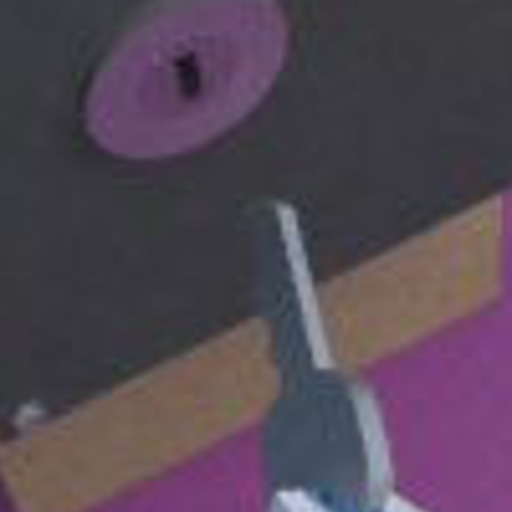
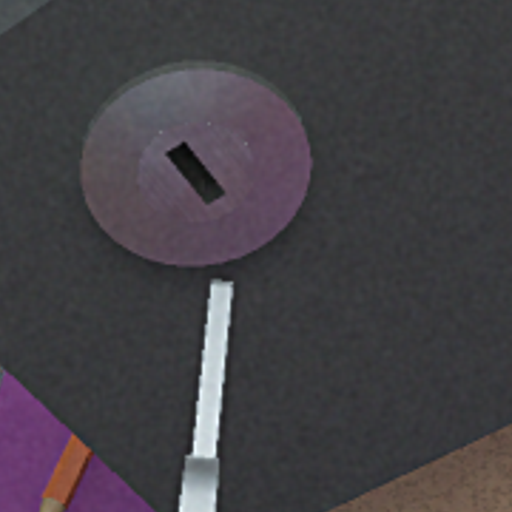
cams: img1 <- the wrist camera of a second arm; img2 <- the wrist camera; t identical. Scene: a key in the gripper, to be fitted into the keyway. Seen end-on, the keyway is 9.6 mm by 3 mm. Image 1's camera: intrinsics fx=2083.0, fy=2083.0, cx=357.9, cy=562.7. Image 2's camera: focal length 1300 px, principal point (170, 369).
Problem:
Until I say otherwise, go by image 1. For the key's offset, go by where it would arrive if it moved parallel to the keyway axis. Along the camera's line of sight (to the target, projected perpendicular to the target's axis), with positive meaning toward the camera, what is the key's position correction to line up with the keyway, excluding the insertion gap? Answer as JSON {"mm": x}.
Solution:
{"mm": 3.5}
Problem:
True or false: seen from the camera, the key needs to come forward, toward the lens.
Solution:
True
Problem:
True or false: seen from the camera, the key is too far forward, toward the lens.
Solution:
False
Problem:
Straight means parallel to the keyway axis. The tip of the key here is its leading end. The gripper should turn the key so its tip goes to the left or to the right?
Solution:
So the tip goes to the left.
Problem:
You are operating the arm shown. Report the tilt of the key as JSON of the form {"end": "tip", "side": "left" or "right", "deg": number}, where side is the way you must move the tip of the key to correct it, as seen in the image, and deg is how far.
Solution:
{"end": "tip", "side": "left", "deg": 18}
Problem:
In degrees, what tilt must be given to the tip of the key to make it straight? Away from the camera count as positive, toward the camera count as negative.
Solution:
+5°
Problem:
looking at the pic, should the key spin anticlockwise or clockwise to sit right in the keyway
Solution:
anticlockwise
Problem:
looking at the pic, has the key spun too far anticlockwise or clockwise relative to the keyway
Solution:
clockwise
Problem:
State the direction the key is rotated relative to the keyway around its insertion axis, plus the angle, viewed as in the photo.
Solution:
clockwise, 36°
